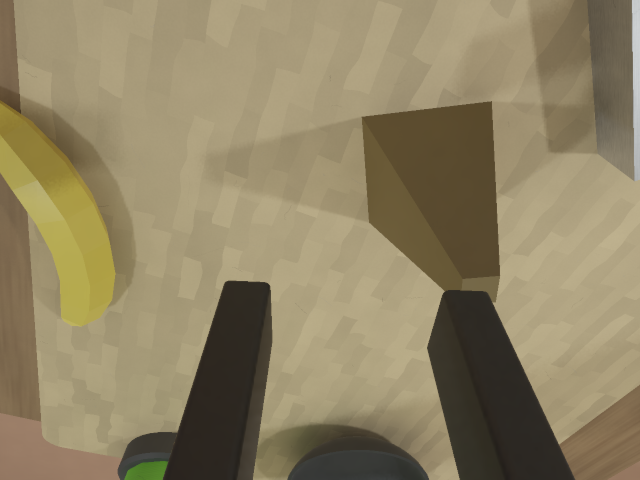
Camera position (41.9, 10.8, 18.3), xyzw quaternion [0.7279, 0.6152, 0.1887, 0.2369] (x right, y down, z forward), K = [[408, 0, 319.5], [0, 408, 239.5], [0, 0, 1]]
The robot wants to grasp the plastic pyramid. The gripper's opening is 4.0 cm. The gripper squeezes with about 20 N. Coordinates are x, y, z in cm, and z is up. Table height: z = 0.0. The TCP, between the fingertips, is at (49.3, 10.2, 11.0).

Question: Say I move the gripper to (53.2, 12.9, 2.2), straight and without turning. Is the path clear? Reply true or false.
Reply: false
